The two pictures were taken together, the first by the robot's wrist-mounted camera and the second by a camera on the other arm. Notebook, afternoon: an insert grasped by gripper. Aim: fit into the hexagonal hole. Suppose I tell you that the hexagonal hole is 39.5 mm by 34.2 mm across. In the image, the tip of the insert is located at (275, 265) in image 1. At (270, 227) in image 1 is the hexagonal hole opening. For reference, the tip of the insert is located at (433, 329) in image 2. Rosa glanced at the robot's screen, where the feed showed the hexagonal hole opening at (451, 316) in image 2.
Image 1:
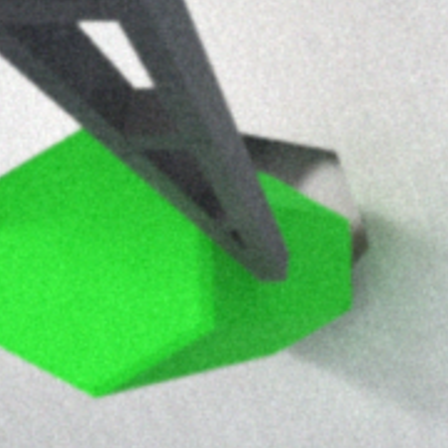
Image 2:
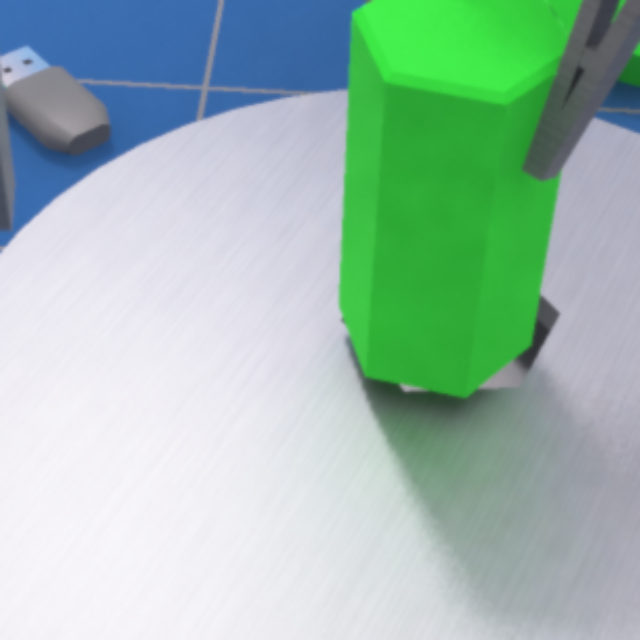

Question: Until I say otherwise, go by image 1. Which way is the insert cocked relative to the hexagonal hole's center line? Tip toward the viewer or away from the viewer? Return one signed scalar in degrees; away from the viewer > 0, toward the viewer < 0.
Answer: 1
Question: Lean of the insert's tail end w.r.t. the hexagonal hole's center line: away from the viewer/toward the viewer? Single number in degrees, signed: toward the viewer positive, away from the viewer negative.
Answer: 1
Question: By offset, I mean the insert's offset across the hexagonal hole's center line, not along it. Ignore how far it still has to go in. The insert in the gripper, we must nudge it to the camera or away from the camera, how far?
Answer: Away from the camera, 2.7 mm.
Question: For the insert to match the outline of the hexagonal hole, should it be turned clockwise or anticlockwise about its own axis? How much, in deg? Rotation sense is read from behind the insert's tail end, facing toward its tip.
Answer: 18° anticlockwise
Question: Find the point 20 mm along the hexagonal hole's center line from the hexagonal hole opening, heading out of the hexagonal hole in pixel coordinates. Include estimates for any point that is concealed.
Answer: (226, 222)
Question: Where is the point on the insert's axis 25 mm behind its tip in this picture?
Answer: (219, 264)
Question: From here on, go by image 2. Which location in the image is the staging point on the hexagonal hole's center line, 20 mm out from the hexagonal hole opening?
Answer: (460, 234)
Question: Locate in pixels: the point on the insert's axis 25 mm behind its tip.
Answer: (445, 223)
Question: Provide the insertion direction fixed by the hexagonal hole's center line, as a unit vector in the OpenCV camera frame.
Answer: [-0.05, 0.72, 0.69]
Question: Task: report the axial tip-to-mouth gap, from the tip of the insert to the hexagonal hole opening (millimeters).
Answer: 3.7
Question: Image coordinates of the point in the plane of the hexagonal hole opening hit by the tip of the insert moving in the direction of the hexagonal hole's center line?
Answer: (431, 344)
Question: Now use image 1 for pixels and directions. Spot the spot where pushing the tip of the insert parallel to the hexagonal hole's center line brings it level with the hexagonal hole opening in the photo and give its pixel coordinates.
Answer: (282, 265)
